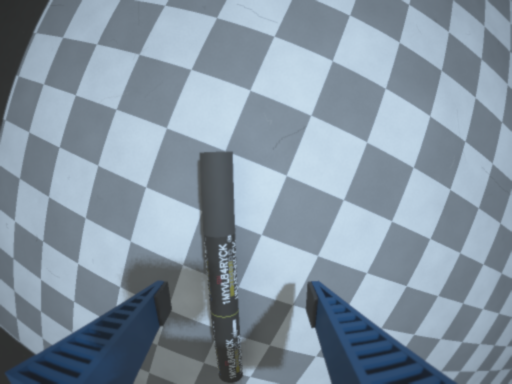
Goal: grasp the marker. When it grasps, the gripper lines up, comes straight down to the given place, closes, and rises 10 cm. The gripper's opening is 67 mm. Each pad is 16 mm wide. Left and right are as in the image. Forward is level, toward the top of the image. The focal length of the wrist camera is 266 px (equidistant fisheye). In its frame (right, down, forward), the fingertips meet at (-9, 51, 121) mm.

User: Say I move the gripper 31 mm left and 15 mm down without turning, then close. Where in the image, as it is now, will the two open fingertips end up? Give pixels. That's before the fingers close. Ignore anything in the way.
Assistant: (127, 278) and (243, 283)

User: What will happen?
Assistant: It's held firmly, and lifts cleanly.
